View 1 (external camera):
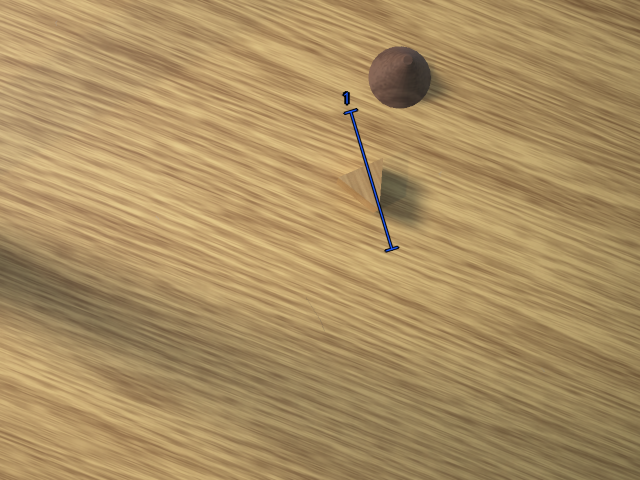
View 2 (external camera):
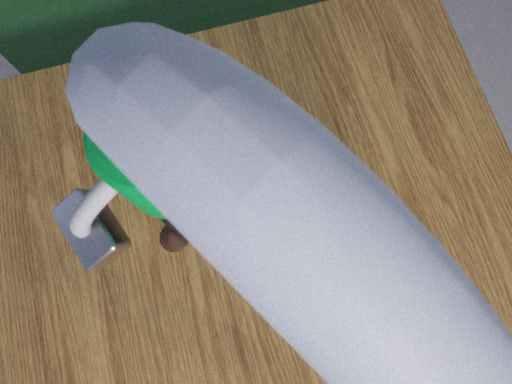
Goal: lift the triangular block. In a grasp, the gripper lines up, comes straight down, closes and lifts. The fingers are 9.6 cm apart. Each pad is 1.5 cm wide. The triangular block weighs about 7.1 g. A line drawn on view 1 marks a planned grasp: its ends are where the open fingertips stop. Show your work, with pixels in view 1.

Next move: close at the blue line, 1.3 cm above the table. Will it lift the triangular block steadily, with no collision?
Open fingertips: [350, 111] and [391, 249]
Way in: clear.
The fingers overlap it by 1.3 cm from their tips.
Width at the pads: 3.0 cm
Once gripped, the pads press on it head-on.
Weight: about 7.1 g
Center of mass: [364, 184], 0.6 cm horizontally from the middle of where it's gripped
The pads can hold that.
Answer: Yes.
